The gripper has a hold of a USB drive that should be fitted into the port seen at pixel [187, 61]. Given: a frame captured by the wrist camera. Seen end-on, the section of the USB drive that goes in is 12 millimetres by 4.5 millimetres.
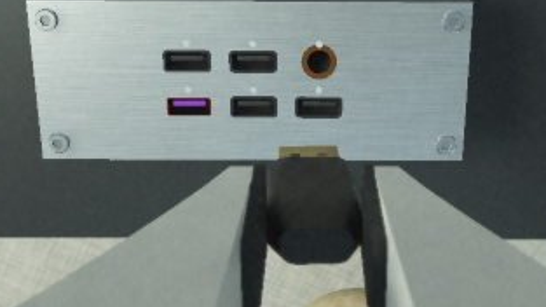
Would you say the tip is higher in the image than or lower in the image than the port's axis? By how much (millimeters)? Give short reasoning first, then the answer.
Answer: Tip at (307, 156), port at (187, 61)
Gap along the axis ≈ 86.8 mm
Pushed straight in, it lands at (306, 57)
Its miss has a component of 3.1 px up in the image
Scale that way ≈ 3.32 px/mm
Offset = 3.1 / 3.32 = 0.9 mm
Answer: 0.9 mm higher
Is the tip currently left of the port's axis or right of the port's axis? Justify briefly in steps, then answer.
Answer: Tip at (307, 156), port at (187, 61)
Gap along the axis ≈ 86.8 mm
Pushed straight in, it lands at (306, 57)
Its miss has a component of 120.0 px right
Scale that way ≈ 3.39 px/mm
Offset = 120.0 / 3.39 = 35.4 mm
Answer: right
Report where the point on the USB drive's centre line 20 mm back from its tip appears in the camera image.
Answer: (311, 193)
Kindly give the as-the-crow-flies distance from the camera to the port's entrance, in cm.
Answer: 26.3 cm
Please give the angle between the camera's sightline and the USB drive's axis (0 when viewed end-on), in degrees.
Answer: 20
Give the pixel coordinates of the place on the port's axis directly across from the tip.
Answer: (132, 161)
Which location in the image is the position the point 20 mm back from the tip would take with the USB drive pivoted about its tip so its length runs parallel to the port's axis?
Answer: (308, 193)
